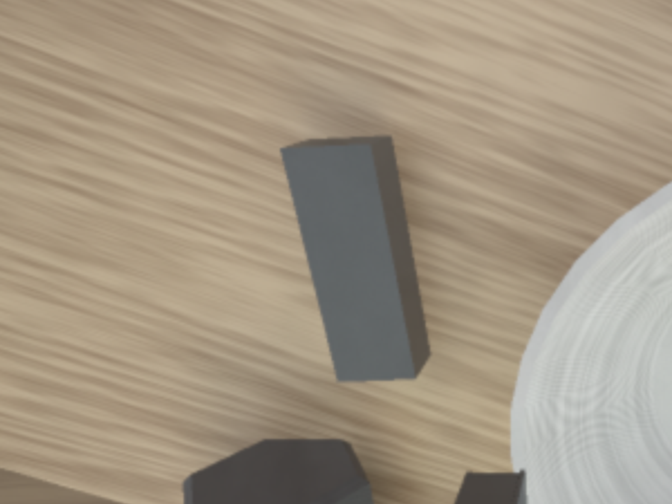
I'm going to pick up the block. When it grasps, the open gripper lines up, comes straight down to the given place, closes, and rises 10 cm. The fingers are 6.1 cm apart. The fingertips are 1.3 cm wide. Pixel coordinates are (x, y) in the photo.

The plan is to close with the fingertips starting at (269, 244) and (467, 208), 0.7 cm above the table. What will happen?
It's held firmly, and lifts cleanly.
